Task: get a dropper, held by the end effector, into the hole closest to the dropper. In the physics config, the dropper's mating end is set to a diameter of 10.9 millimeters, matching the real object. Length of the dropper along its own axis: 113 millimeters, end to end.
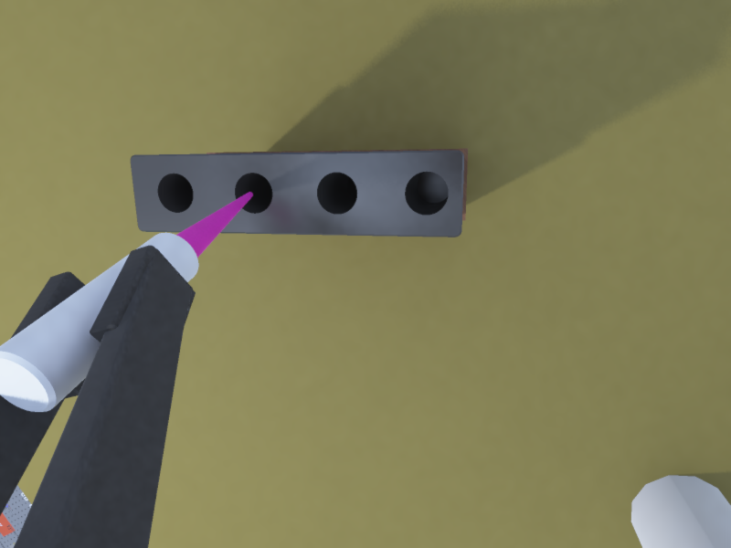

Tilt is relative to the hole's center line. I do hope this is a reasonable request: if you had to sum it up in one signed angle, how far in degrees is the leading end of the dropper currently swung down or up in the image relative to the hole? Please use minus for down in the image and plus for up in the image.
+16°
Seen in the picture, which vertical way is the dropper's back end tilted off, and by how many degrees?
Down, 16°
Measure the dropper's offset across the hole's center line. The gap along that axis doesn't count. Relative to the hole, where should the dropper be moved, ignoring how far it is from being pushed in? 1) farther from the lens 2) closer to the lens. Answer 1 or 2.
2
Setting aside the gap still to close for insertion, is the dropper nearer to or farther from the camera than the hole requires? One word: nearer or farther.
farther
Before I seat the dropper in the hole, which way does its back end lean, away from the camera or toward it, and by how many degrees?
Away from the camera, by 7 degrees.
